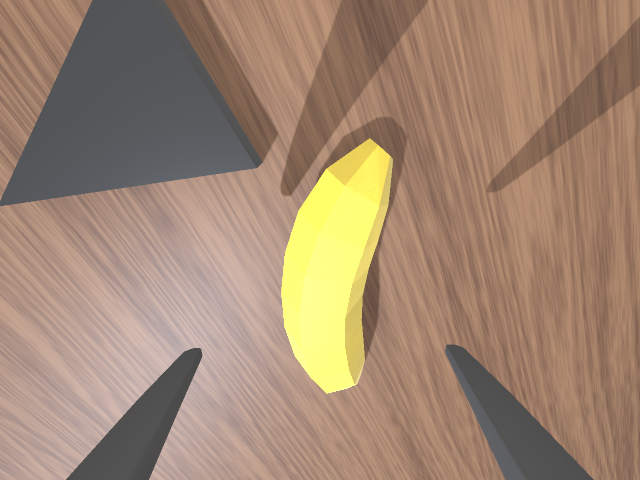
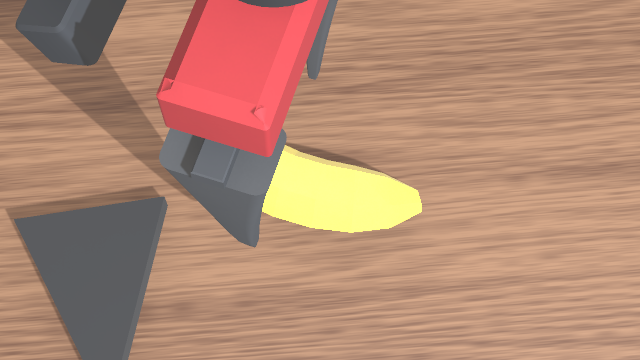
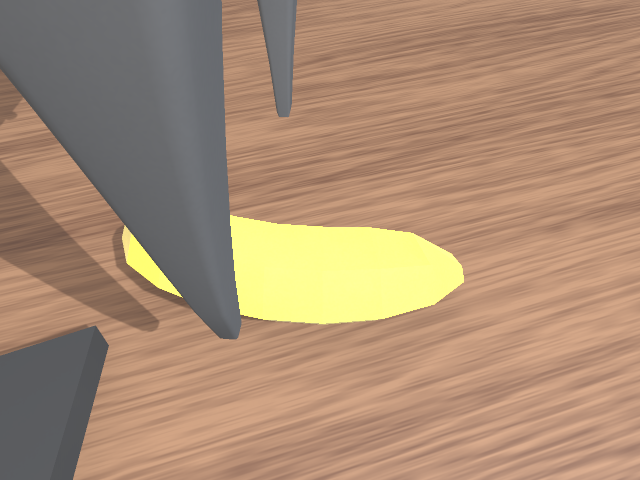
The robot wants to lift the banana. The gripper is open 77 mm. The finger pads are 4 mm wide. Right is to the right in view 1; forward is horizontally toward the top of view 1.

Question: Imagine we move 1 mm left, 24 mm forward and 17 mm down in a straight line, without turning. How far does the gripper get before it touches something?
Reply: All the way
